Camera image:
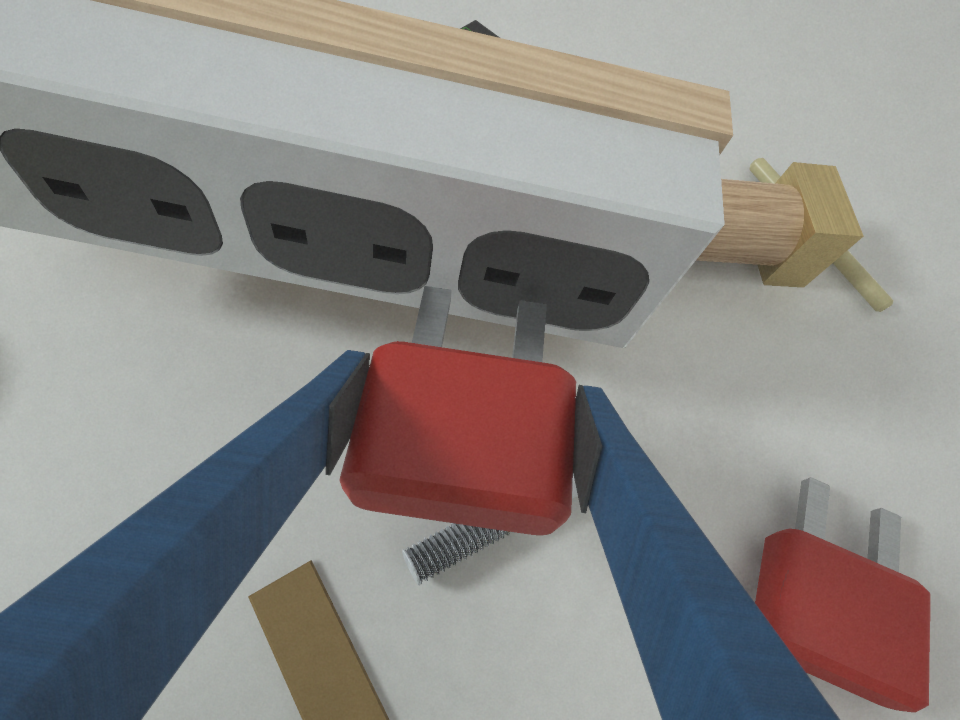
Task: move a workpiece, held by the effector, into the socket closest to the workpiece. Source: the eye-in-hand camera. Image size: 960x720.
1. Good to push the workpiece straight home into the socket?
Not yet. Swing the workpiece's back end 6 deg away from the camera, pivoting on its leading end. Turn it 4 deg clockwise, as seen from its back end. Move the workpiece 14.2 mm right and 5.0 mm towards the camera. Then push it straight in.

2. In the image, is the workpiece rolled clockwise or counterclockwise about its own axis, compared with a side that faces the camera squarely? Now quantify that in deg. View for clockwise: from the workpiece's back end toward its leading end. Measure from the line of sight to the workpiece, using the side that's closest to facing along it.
0 deg
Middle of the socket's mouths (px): (549, 286)
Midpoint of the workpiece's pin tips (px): (485, 298)
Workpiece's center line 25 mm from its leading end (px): (471, 391)
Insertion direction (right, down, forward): [0.13, -0.88, 0.46]
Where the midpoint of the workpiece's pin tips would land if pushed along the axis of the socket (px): (486, 291)
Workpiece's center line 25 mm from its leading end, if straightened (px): (469, 396)
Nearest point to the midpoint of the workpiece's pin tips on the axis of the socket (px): (548, 294)
